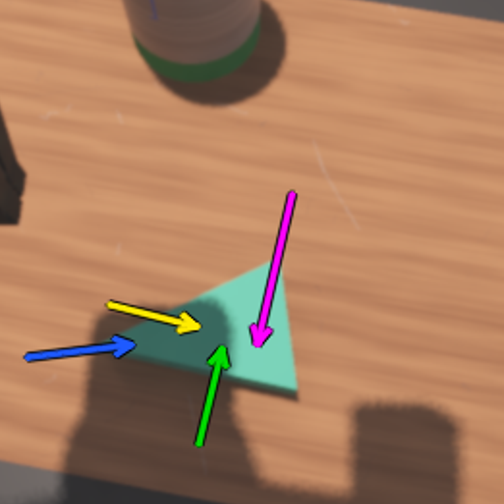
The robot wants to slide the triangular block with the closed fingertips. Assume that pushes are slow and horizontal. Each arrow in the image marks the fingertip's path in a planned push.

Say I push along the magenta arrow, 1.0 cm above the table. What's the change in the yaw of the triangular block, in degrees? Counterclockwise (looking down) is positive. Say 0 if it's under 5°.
-43
